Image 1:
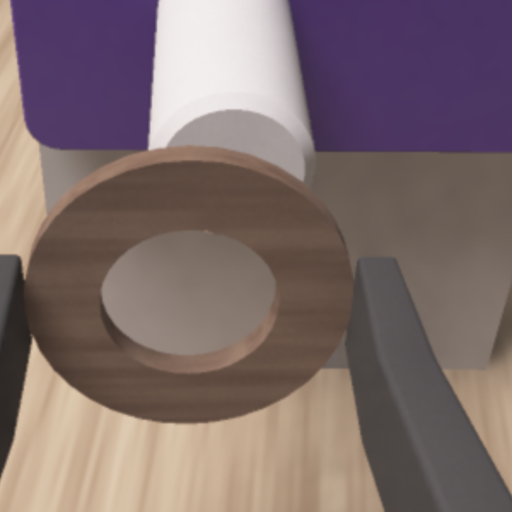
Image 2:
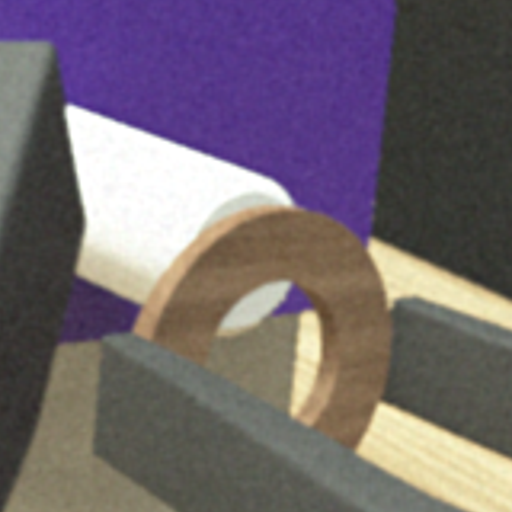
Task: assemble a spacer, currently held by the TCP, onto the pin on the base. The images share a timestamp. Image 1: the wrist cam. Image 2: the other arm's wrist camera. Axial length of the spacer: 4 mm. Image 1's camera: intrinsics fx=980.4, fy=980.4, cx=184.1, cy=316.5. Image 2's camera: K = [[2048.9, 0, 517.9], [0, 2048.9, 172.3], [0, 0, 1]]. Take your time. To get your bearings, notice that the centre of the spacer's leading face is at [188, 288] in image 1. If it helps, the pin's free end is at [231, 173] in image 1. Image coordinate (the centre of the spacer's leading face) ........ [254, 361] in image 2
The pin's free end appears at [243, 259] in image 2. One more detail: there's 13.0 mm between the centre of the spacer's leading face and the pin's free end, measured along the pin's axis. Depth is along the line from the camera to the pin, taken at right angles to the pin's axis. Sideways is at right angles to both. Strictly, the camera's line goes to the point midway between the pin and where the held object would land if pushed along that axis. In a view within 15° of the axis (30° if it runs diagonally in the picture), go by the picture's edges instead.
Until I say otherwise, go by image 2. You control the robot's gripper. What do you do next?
Tilt the spacer's tail end 4° down in the image, pivoting on its leading end. Move the spacer 13 mm up in the image and 1 mm away from the camera. Then push it straight on.
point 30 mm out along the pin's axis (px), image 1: [238, 301]
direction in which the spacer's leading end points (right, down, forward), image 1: [-0.02, -0.62, 0.79]
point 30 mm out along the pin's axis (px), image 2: [368, 312]
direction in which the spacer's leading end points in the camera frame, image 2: [-0.73, -0.17, 0.66]
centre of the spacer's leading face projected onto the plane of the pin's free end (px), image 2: [202, 337]
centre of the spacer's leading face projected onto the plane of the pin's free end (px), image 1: [188, 236]
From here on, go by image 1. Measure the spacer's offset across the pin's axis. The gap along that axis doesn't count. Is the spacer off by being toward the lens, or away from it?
Away from the lens, 12 mm.
